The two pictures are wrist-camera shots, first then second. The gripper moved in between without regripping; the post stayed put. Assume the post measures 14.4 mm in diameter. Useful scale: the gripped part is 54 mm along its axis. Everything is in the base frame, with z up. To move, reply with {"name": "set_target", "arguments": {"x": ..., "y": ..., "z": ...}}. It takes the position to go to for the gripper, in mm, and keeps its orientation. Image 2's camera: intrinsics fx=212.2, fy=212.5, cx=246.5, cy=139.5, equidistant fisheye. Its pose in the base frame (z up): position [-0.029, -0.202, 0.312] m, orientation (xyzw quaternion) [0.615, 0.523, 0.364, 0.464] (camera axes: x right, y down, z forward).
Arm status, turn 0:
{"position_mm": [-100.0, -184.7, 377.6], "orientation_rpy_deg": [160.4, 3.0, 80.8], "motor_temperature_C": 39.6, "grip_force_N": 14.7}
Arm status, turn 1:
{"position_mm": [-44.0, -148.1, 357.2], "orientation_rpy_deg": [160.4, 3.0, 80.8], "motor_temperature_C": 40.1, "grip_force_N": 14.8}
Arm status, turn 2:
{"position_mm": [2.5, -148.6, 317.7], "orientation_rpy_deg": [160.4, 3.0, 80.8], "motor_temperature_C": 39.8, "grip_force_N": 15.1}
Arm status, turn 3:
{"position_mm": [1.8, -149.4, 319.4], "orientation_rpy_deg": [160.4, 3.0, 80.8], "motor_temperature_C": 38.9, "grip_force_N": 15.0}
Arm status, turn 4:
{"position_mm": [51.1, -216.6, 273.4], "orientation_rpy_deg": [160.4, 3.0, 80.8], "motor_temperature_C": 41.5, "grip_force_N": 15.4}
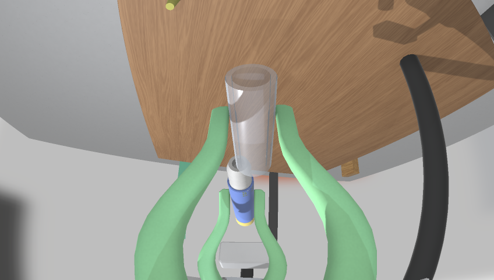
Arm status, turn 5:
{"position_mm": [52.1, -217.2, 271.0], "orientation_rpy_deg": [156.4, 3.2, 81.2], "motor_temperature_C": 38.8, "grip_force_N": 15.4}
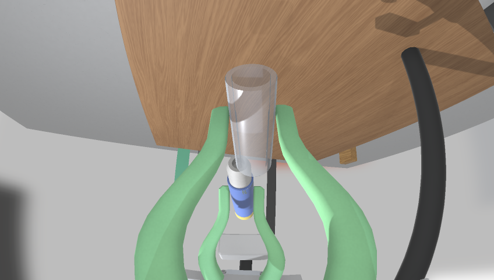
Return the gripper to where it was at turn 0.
{"name": "set_target", "arguments": {"x": -100.0, "y": -184.7, "z": 377.6}}

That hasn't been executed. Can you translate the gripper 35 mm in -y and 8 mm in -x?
{"name": "set_target", "arguments": {"x": 44.1, "y": -252.2, "z": 271.0}}
